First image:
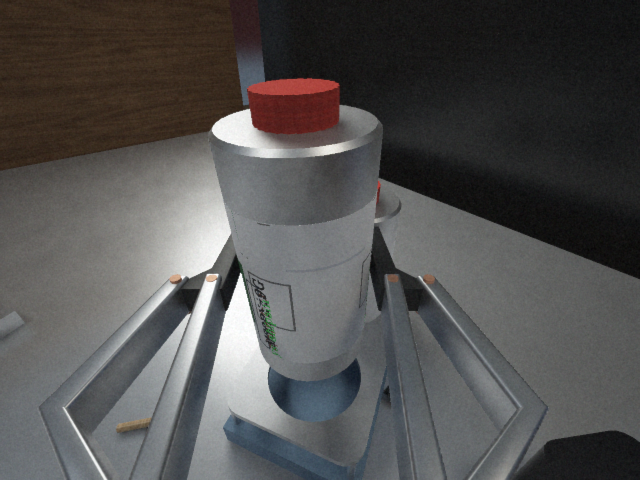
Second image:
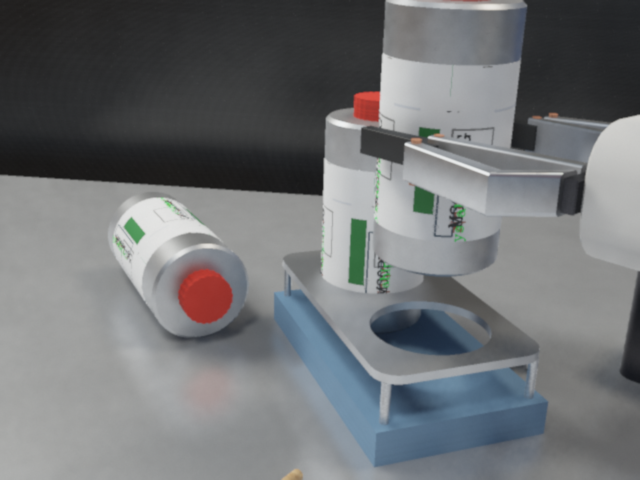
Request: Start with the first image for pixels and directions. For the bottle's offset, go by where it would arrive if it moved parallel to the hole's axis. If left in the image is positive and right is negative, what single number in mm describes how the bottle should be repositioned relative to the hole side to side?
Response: -1.7 mm
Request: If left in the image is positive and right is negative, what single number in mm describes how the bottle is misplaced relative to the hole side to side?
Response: +1.7 mm
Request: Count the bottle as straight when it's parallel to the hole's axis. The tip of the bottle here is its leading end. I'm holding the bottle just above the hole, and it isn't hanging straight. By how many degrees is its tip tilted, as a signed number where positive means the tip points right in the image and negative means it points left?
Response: 2°
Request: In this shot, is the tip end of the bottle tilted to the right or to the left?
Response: It's tilted to the right.
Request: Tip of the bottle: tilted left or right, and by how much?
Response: Right by 2°
